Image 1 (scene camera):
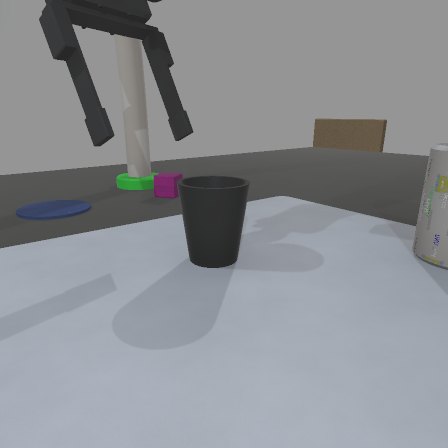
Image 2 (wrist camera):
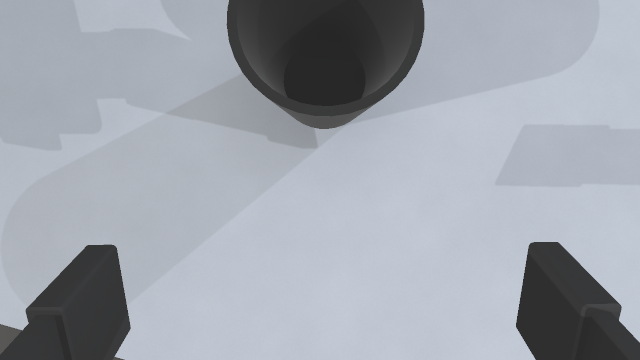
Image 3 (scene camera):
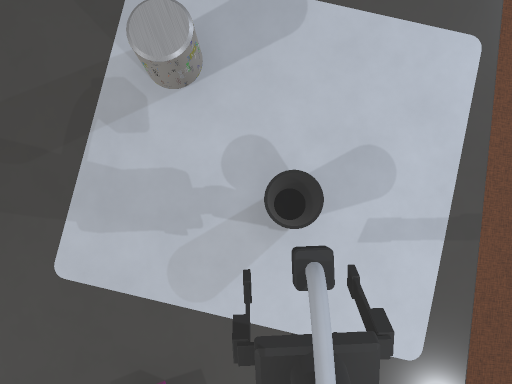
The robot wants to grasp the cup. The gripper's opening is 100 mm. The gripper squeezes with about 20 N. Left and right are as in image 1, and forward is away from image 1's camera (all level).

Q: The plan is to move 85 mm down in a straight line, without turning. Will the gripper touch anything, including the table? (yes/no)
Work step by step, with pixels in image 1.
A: Path of the gripper's tip: (149, 138) to (153, 217)
Height above the table: 110 mm to 26 mm
Nothing is in the way.
Answer: no
